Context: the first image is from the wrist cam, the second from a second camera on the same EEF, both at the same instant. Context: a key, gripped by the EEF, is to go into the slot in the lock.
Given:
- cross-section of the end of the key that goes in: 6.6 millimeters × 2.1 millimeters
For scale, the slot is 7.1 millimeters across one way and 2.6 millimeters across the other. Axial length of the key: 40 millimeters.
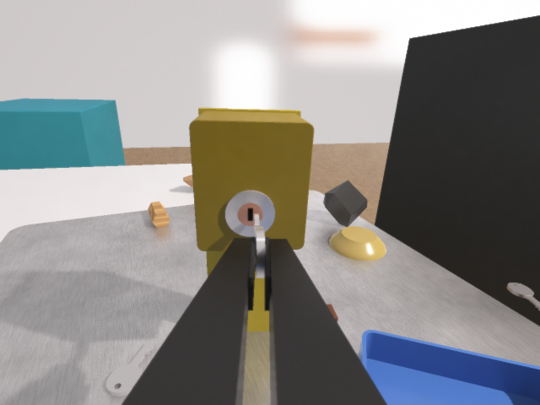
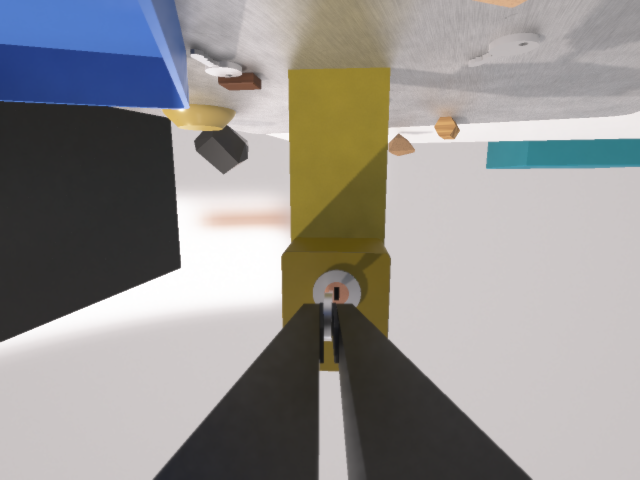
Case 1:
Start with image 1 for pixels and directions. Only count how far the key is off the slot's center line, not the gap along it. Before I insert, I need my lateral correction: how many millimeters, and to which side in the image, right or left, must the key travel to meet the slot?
2.7 mm, left

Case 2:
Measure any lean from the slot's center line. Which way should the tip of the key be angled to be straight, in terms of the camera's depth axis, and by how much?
Away from the camera, 2°

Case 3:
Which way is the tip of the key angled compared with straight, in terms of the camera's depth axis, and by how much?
Toward the camera, 2°
